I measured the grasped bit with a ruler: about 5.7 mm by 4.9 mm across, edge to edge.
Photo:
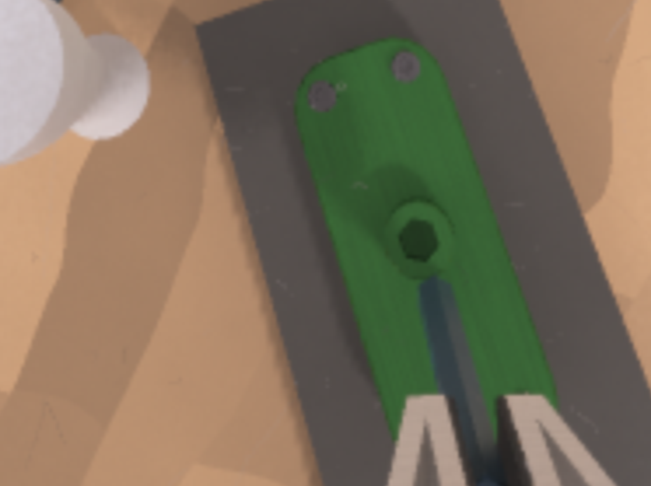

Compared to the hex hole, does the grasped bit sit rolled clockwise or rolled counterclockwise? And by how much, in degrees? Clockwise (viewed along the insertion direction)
clockwise, 19°

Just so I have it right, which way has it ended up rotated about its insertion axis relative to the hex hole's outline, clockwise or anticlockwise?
Clockwise

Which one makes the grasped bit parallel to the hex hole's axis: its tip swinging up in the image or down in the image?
down

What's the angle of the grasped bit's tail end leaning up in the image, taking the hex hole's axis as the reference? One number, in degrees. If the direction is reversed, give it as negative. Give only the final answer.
-23

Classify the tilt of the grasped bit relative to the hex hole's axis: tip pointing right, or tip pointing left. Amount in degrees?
left, 7°

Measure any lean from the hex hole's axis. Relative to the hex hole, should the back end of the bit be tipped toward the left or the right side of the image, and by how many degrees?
Toward the left side, 7 degrees

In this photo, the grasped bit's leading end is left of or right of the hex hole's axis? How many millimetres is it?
right, 2.0 mm

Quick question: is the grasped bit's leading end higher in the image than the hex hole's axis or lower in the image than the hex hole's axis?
lower

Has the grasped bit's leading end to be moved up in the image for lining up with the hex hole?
yes
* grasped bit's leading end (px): (434, 292)
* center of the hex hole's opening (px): (418, 239)
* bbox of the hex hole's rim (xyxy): [398, 218, 438, 262]
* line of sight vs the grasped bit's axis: 30°
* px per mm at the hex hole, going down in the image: 7.4

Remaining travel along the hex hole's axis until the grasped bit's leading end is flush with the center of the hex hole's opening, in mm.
Hard to tell from nearly end-on: roughly 0 to 10 mm. A side view would help.
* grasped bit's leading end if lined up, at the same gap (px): (418, 240)
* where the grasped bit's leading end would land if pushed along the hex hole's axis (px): (434, 292)
